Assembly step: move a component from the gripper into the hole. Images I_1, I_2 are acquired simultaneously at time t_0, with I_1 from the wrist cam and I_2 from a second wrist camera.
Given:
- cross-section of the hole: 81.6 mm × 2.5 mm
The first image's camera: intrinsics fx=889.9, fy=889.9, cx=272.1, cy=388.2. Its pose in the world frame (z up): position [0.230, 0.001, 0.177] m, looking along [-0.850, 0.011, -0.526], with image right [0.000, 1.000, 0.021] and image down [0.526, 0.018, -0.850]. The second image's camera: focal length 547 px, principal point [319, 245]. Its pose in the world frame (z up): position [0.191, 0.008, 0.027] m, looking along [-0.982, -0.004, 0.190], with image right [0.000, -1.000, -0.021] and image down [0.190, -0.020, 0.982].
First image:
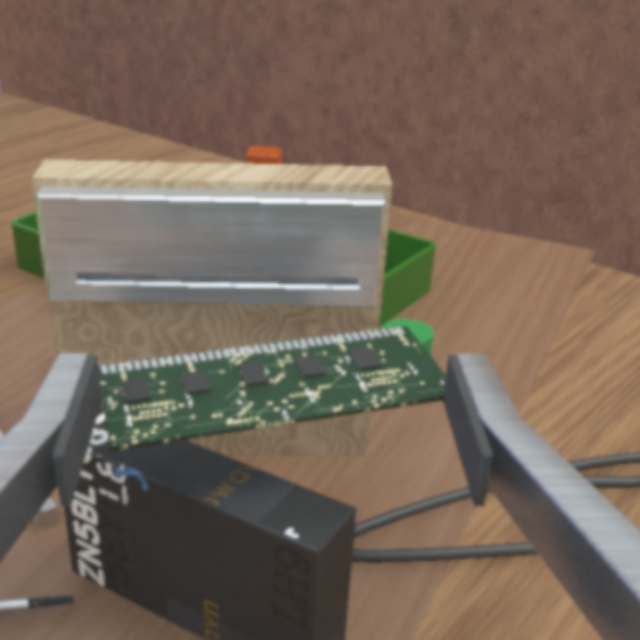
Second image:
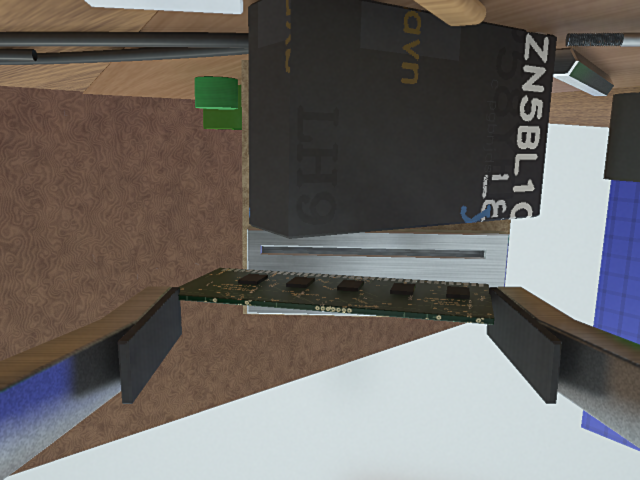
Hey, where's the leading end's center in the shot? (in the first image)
[256, 347]
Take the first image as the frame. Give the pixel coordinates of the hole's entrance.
[217, 280]
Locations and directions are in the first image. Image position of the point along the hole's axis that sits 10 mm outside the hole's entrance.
[216, 295]
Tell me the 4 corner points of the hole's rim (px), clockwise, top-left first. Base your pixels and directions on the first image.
[79, 274], [355, 279], [354, 287], [80, 281]
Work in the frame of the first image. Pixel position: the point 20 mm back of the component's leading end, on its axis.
[277, 389]
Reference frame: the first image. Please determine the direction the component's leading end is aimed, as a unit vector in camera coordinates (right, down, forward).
[-0.25, -0.53, 0.81]
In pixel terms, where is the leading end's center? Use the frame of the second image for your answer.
[345, 277]
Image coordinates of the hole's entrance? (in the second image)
[373, 252]
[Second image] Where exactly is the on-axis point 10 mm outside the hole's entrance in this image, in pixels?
[376, 257]
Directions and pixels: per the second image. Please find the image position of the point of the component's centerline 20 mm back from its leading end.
[329, 294]
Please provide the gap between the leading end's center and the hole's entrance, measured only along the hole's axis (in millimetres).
39.1
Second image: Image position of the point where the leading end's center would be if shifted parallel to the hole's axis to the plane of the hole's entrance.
[340, 251]
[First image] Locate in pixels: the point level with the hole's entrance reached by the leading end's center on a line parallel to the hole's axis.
[259, 281]
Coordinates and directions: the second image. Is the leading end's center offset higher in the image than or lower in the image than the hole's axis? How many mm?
0.3 mm higher
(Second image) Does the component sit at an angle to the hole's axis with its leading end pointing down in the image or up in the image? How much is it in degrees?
1° down
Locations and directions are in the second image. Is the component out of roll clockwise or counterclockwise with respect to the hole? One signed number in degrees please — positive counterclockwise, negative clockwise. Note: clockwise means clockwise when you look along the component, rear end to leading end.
1
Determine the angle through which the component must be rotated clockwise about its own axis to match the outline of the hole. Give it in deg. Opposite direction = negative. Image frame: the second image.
1
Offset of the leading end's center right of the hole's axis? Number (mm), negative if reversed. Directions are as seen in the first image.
11.9
